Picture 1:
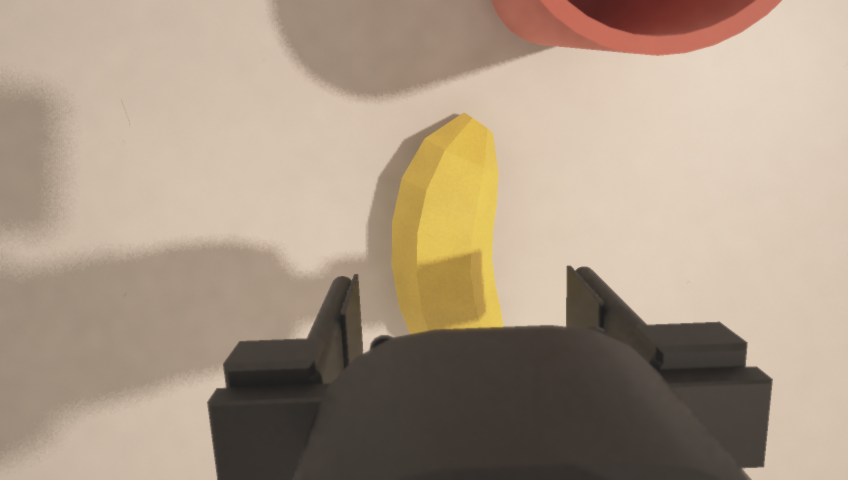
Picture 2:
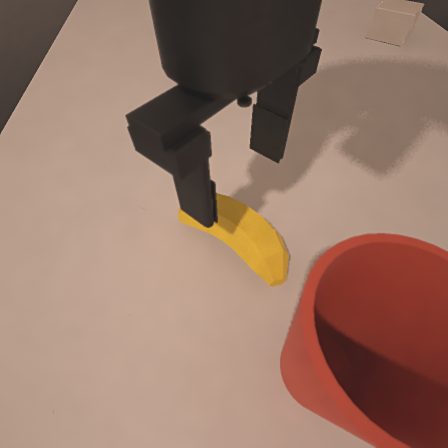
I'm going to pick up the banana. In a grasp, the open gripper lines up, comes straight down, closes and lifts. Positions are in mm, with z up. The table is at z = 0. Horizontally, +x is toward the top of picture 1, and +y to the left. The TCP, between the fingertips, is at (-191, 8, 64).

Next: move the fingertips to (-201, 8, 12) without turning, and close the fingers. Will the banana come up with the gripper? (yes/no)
yes

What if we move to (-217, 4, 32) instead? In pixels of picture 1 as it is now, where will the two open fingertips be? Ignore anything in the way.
(381, 356) and (548, 350)

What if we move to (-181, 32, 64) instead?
(269, 278) and (477, 269)

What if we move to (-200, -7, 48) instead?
(415, 323) and (601, 316)
